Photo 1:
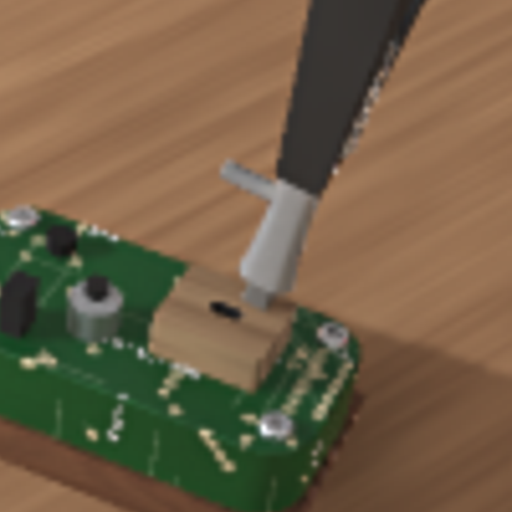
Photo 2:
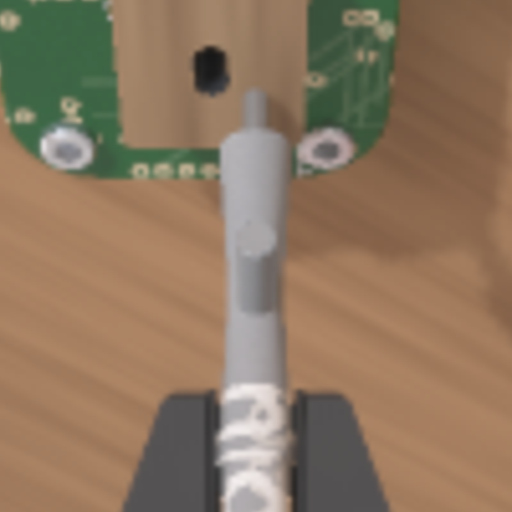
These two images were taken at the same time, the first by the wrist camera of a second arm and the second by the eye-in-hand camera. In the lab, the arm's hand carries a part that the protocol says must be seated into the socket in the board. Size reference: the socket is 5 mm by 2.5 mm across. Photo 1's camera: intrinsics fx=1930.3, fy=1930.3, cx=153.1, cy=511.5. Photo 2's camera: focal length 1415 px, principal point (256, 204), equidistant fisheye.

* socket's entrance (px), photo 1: (226, 310)
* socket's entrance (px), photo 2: (211, 71)
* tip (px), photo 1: (256, 303)
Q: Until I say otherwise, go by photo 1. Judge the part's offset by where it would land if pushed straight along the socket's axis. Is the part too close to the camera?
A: No.
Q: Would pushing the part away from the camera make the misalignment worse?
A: Yes
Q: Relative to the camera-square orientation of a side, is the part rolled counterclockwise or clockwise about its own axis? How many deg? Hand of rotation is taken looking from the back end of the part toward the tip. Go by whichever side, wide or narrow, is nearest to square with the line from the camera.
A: Hard to tell from this view: somewhere between 24° clockwise and 37° counterclockwise. A closer look or another angle would help.
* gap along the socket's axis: 0 mm
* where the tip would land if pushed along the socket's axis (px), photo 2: (255, 102)
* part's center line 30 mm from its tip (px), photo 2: (255, 451)
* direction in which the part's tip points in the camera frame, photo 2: [0.00, -0.83, 0.55]
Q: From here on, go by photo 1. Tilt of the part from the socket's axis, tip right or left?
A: left
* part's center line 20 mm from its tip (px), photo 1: (295, 201)
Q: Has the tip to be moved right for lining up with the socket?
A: no
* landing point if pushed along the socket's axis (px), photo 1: (255, 305)
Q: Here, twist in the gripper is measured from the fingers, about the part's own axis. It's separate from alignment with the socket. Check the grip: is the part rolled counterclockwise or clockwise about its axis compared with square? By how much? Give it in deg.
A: Unclear from this view: somewhere between 4° clockwise and 24° counterclockwise. A closer look or another angle would help.
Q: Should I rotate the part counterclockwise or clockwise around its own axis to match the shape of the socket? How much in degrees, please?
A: Can't tell exactly from this view: somewhere between 22° clockwise and 6° counterclockwise. A closer look or another angle would help.
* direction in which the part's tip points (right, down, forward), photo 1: [-0.23, 0.63, 0.74]
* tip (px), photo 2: (255, 105)
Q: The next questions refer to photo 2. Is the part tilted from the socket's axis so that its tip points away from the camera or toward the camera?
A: toward
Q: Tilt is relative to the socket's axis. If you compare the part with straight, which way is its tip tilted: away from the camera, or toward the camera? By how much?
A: Toward the camera, 8 degrees
